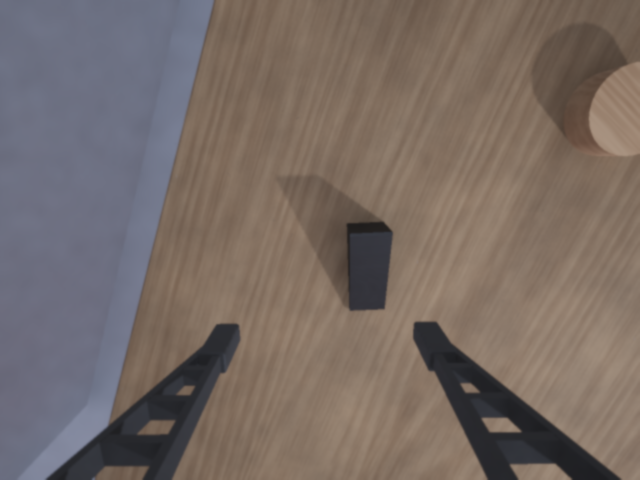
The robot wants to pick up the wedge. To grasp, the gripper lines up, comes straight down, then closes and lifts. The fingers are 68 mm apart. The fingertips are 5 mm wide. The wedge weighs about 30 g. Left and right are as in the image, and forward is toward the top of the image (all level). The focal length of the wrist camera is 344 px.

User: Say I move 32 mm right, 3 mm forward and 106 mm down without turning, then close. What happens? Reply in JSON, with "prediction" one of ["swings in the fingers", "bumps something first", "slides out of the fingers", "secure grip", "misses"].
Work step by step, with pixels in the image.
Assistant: Open fingertips: (321, 252) and (420, 250)
Their height above the table: 15 mm
Way in: clear.
The fingers overlap it by 12 mm from their tips.
Width at the pads: 26 mm
Once gripped, the pads press on it head-on.
Weight: about 30 g
Center of mass: (367, 259), 7 mm horizontally from the middle of where it's gripped
The pads can hold that.
Answer: {"prediction": "secure grip"}
